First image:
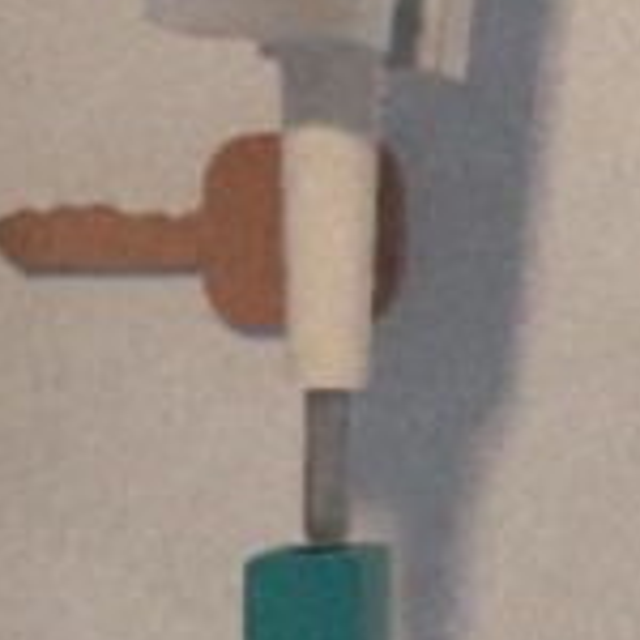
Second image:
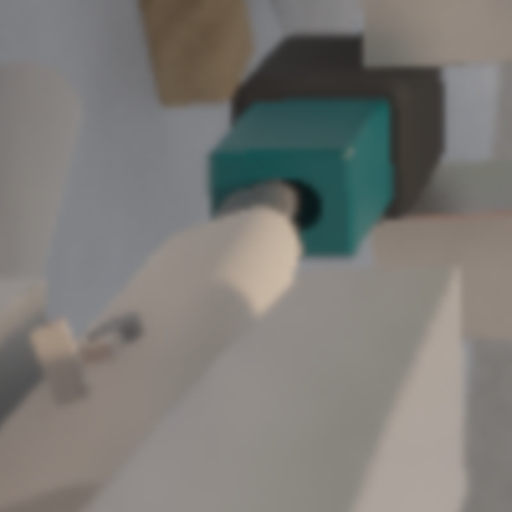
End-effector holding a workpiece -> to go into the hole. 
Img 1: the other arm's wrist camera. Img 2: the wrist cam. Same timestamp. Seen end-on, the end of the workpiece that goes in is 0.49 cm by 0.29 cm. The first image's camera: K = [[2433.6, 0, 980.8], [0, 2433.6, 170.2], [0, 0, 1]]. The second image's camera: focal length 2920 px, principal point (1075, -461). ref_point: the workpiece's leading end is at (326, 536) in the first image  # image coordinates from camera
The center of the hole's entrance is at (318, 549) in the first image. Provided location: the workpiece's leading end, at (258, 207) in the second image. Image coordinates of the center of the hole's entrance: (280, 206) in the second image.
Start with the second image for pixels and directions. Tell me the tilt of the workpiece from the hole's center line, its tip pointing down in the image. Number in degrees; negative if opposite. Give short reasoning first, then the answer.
Tip at (258, 207)
30 mm back along its center line: (155, 375)
If it were straight, that would be at (118, 389)
The difference has a component of 13.2 px up in the image
At about 18.13 px/mm, that's 13.2 / 18.13 = 0.7 mm
Its back end leans asin(0.7 / 30) = 1° that way, so its tip points down in the image
=> 1

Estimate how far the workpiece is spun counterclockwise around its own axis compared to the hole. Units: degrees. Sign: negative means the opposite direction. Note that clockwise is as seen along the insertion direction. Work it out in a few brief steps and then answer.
Across its tip, its midline runs from (250, 186) to (266, 229)
Matched to the hole, that would run from (257, 185) to (259, 230)
So it's rolled about 17° counterclockwise
=> 17

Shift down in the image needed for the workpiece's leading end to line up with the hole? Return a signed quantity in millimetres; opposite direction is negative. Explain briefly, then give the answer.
Tip at (258, 207), hole at (280, 206)
Gap along the axis ≈ 0.7 mm
Pushed straight in, it lands at (261, 204)
Its miss has a component of 2.3 px up in the image
Scale that way ≈ 15.25 px/mm
Offset = 2.3 / 15.25 = 0.2 mm
=> 0.2

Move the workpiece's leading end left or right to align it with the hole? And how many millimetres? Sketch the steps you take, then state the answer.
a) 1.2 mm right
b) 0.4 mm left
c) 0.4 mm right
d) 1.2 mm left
Tip at (258, 207), hole at (280, 206)
Gap along the axis ≈ 0.7 mm
Pushed straight in, it lands at (261, 204)
Its miss has a component of 19.2 px left
Scale that way ≈ 15.77 px/mm
Offset = 19.2 / 15.77 = 1.2 mm
=> a

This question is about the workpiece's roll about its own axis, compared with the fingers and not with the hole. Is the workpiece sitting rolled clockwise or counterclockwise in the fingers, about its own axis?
counterclockwise

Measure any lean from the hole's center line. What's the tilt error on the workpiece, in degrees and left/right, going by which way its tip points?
4° left
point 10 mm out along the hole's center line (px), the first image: (319, 396)
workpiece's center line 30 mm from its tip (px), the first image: (329, 82)
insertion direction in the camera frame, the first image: [0.01, 1.00, -0.05]
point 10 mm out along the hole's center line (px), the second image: (240, 259)
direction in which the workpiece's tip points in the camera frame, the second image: [-0.09, -0.07, 0.99]
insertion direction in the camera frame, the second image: [-0.03, -0.10, 1.00]
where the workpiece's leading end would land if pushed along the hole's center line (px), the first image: (326, 547)
